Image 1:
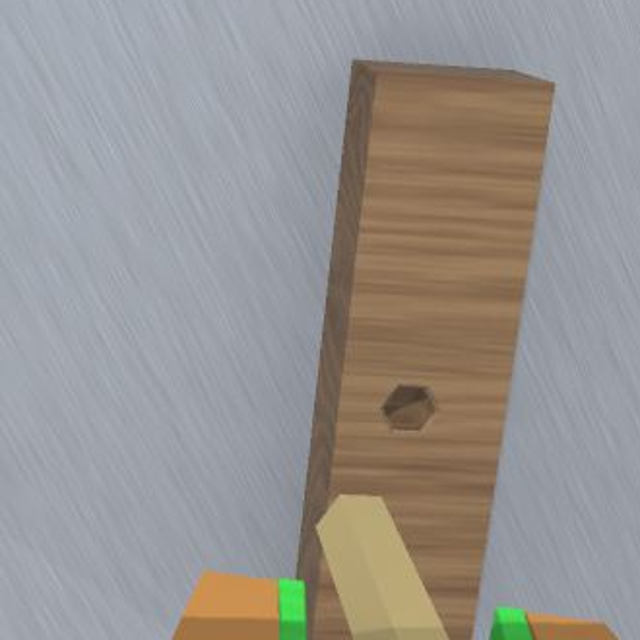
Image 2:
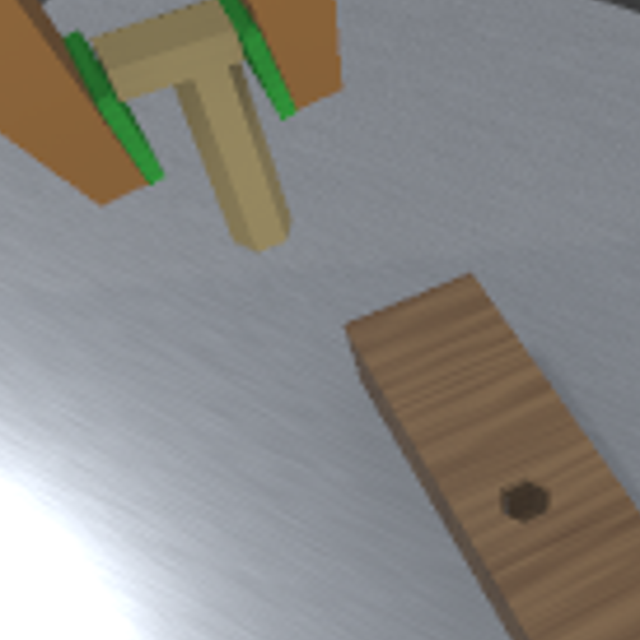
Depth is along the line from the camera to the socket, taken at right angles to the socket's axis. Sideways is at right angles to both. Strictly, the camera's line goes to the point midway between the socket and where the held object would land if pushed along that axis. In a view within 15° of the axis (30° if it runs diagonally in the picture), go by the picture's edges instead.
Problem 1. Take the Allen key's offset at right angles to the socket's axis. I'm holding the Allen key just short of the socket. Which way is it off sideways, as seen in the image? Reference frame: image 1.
Left.
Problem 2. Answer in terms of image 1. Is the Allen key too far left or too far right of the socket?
left
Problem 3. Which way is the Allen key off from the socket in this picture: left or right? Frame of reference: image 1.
left
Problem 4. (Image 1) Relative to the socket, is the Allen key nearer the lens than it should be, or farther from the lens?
Nearer
